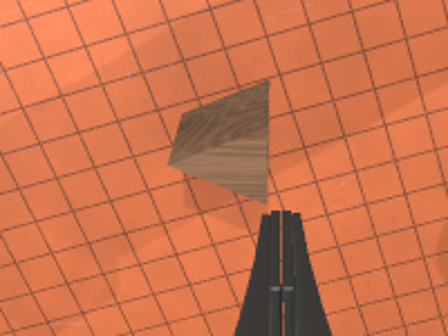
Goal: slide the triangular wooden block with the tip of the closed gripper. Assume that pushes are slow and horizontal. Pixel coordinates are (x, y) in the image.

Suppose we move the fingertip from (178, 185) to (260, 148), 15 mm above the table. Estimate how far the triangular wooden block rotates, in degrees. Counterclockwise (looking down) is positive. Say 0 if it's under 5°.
26
